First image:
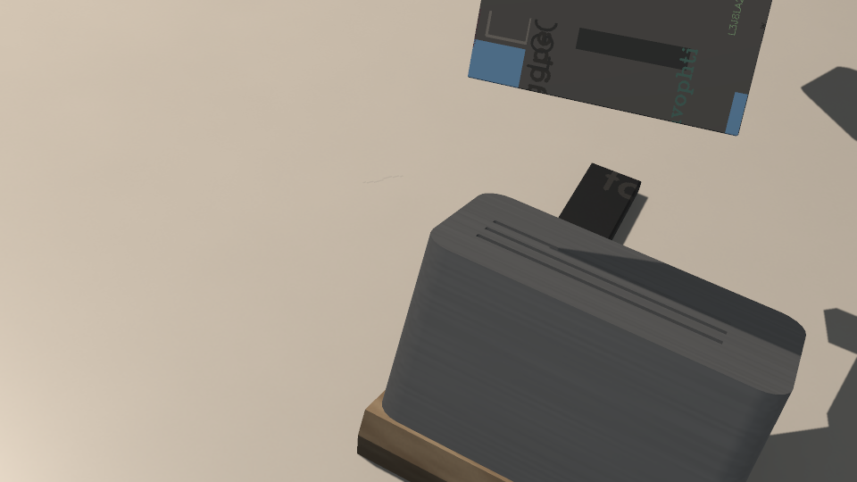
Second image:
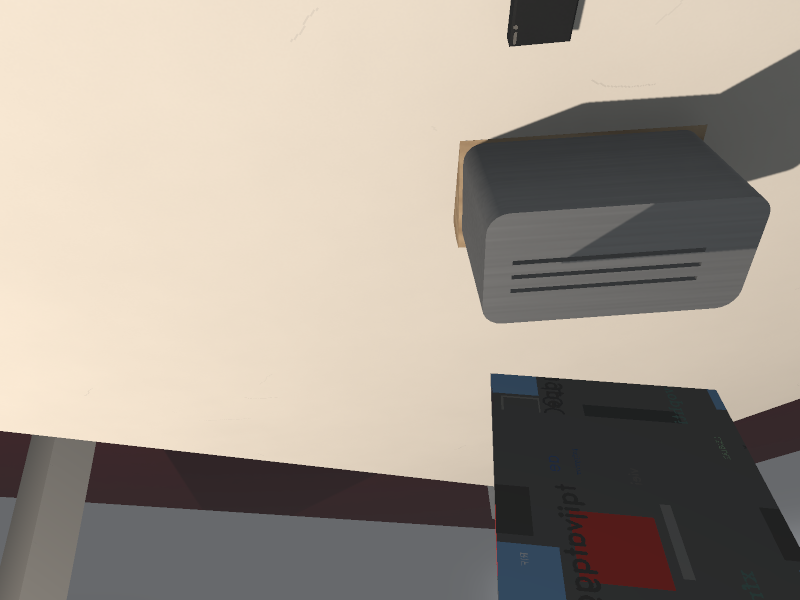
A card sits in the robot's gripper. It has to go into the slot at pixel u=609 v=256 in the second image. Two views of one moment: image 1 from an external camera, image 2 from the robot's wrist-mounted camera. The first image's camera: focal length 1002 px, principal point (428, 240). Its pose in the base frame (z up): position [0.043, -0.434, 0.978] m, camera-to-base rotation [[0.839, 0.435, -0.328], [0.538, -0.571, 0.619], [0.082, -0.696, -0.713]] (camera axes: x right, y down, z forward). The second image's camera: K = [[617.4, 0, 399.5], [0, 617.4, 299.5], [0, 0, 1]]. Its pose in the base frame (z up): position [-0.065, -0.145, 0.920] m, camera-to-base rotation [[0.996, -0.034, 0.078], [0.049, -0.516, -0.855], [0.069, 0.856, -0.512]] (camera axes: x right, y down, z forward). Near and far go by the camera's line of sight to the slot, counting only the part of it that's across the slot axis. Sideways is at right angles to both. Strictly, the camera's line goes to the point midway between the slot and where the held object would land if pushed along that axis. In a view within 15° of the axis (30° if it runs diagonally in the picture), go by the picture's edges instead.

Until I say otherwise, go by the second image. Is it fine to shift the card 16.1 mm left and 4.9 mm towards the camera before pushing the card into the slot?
No. That move goes the wrong way. Swing the card's rear end 4° right and 11° away from the camera, pivoting on its tip. Roll it 3° counterclockwise, as seen from its rear end. Move the card 16.1 mm right and 4.9 mm towards the camera. Then guide it straight in.
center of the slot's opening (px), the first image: (607, 270)
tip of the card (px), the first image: (595, 105)
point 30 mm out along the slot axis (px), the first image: (656, 143)
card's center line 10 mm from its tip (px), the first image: (606, 52)
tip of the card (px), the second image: (601, 382)
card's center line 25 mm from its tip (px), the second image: (621, 455)
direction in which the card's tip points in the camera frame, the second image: [0.11, -0.50, 0.86]
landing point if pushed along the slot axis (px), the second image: (562, 292)
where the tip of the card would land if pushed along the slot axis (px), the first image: (539, 266)
